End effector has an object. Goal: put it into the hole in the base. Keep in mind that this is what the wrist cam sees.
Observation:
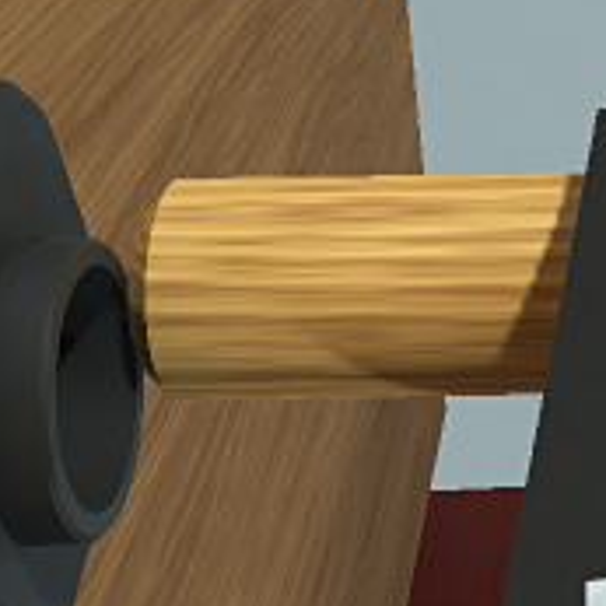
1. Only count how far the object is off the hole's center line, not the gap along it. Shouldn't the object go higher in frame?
No

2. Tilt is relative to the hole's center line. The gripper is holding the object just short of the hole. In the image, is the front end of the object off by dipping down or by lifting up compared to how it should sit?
up

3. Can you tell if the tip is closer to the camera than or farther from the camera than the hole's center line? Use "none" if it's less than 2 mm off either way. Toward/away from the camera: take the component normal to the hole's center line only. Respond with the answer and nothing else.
farther

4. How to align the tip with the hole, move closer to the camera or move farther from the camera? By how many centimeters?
closer, 1.2 cm

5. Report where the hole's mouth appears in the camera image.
[99, 388]

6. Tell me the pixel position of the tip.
[156, 289]

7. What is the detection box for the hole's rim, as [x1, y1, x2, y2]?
[55, 265, 137, 514]

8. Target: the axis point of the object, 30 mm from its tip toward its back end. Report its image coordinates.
[540, 283]

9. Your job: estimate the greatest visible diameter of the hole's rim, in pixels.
249 px

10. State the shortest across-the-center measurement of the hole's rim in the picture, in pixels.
81 px

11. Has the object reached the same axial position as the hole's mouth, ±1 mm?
yes

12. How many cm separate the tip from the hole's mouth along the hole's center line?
0.0 cm

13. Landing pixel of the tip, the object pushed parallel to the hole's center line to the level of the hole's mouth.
[150, 289]
